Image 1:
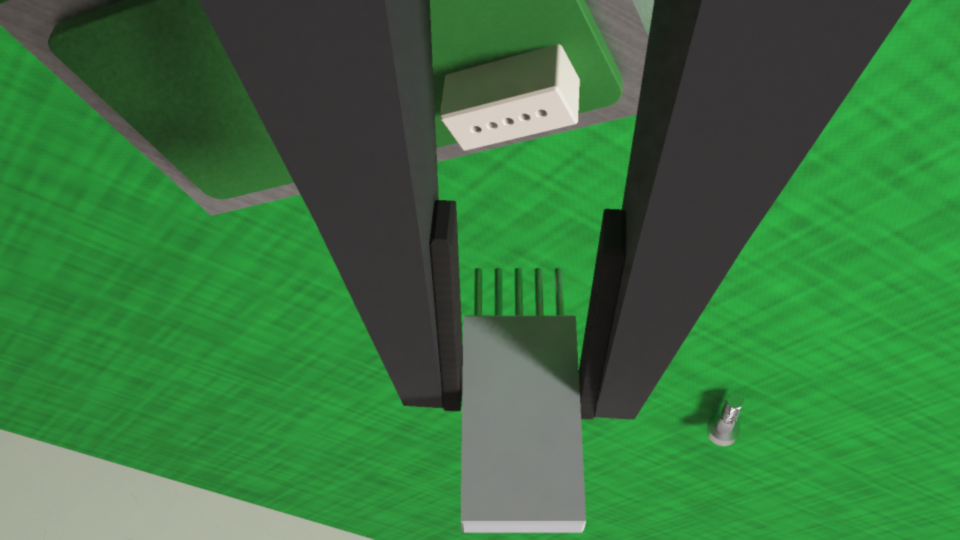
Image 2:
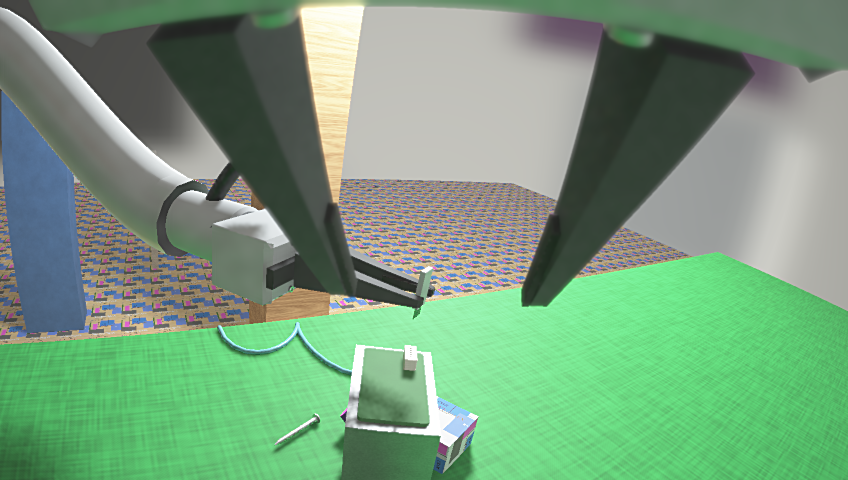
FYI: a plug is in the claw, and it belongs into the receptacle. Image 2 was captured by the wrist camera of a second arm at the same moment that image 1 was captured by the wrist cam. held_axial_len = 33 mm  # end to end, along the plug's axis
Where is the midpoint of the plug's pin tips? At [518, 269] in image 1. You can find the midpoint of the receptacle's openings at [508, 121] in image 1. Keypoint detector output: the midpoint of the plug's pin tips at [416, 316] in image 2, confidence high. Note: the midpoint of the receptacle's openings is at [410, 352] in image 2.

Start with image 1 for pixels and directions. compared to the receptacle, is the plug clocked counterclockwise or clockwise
clockwise
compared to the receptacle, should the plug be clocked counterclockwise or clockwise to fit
counterclockwise
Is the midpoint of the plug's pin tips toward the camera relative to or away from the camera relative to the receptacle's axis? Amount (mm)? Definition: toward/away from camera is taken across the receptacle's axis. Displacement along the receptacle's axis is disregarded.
Toward, 2 mm
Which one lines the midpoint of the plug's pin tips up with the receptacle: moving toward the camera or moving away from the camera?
Away
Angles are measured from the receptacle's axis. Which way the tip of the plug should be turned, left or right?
It should be turned to the right.
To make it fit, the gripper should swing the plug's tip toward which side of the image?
Right
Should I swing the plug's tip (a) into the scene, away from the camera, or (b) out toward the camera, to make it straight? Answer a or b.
a
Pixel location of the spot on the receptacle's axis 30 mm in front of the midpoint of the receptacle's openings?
[492, 302]
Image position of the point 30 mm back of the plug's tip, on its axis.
[522, 499]
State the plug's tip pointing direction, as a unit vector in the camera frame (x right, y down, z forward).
[0.00, -0.86, 0.50]
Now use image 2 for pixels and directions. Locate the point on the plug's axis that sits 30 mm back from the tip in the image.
[426, 274]
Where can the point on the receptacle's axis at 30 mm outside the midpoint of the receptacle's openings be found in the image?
[417, 313]
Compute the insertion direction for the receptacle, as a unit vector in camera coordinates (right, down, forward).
[-0.15, 0.94, 0.31]
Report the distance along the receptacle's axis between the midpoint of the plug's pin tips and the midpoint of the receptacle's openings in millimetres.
26 mm
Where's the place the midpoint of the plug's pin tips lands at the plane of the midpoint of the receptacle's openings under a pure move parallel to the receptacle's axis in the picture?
[410, 349]
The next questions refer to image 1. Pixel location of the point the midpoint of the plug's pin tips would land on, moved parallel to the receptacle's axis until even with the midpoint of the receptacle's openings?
[529, 116]
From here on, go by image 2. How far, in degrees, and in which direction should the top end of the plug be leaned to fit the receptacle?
4° to the left
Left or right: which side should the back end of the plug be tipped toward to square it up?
Left
